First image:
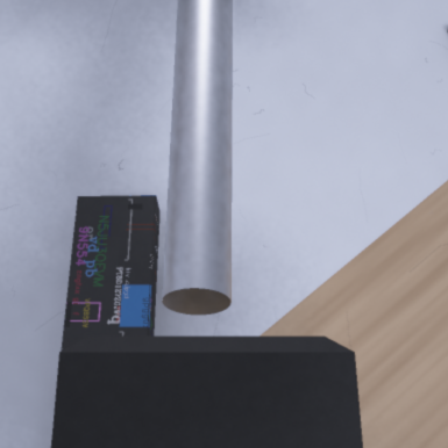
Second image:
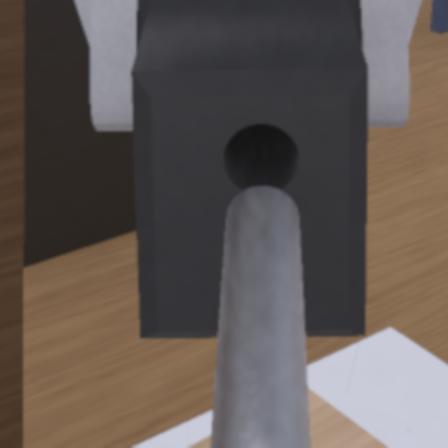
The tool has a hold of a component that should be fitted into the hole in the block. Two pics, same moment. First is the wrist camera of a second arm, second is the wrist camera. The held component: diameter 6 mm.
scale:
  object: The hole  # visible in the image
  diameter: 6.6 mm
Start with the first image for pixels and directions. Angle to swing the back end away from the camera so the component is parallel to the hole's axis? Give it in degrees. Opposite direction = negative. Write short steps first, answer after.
Leading end at (196, 302)
30 mm back along its center line: (204, 38)
If it were straight, that would be at (198, 30)
The difference has a component of 7.6 px away from the camera
At about 6.54 px/mm, that's 7.6 / 6.54 = 1.2 mm
Its back end leans asin(1.2 / 30) = 2° that way, so its leading end points towards the camera
Final answer: -2
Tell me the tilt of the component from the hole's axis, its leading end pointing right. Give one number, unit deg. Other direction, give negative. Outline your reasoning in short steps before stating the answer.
Leading end at (196, 302)
30 mm back along its center line: (204, 38)
If it were straight, that would be at (198, 30)
The difference has a component of 6.0 px right
At about 9.61 px/mm, that's 6.0 / 9.61 = 0.6 mm
Its back end leans asin(0.6 / 30) = 1° that way, so its leading end points left
Final answer: -1
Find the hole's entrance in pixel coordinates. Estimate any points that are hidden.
(196, 358)
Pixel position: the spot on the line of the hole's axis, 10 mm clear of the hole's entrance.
(196, 245)
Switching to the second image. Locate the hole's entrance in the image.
(261, 159)
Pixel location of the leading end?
(262, 219)
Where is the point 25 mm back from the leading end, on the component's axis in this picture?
(260, 425)
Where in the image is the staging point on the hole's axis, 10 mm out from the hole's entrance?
(262, 212)
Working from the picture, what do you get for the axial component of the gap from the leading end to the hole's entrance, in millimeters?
5.8 mm
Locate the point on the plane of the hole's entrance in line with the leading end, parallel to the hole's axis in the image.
(261, 188)
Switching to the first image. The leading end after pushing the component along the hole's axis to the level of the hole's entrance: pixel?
(196, 367)
